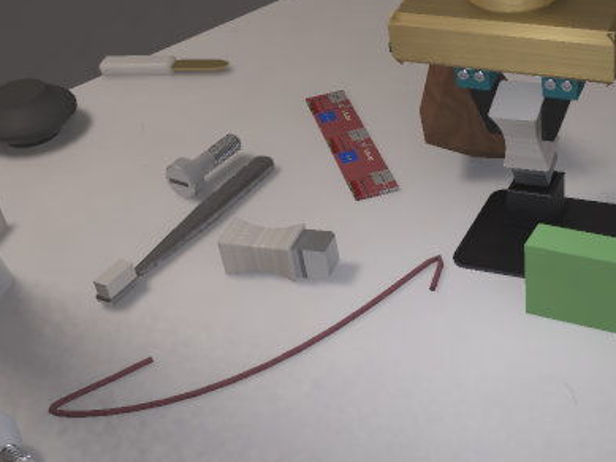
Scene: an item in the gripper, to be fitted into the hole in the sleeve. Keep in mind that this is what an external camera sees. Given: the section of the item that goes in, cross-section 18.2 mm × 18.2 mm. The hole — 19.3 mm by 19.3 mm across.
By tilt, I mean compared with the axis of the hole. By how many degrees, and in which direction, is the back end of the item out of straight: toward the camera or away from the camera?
22°, toward the camera

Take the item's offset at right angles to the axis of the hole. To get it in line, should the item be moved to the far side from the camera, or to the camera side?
To the camera side, 2.7 mm.

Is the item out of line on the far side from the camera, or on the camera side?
On the far side from the camera, 2.7 mm.

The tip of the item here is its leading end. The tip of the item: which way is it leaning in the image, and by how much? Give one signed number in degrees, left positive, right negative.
-9°

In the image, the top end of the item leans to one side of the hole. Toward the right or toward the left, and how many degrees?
Toward the left, 9°
